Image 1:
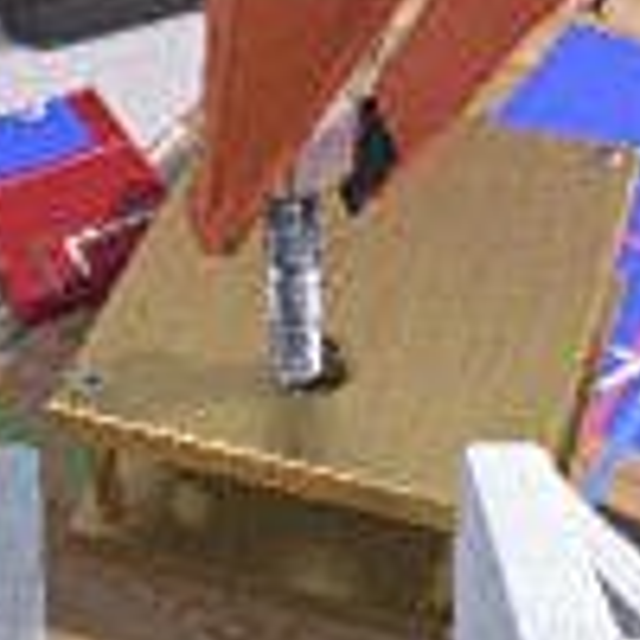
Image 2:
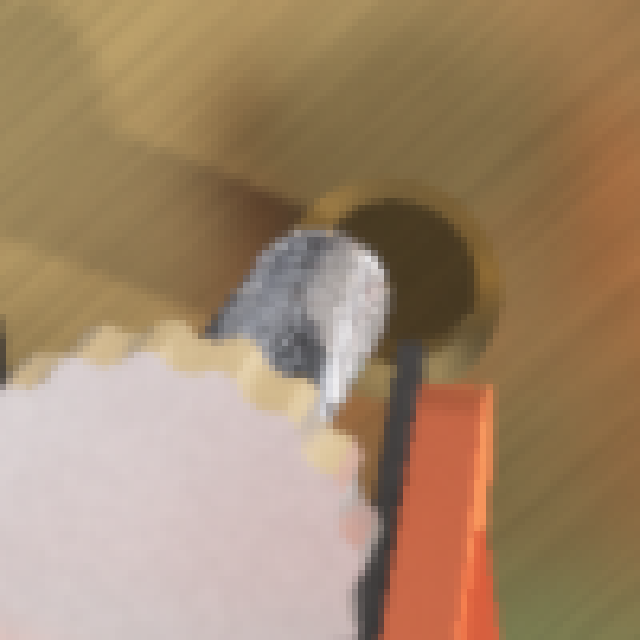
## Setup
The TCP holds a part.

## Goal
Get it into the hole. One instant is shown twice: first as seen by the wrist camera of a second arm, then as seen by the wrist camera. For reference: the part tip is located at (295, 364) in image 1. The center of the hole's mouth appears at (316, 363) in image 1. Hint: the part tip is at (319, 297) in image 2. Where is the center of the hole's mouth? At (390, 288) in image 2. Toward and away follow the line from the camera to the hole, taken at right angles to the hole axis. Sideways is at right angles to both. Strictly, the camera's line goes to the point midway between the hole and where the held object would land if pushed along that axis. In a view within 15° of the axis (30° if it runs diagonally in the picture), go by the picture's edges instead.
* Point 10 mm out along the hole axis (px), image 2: (363, 335)
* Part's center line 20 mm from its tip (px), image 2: (253, 398)
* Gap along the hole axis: 1.9 mm
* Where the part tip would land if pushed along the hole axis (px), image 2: (325, 288)
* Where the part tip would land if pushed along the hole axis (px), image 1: (295, 373)
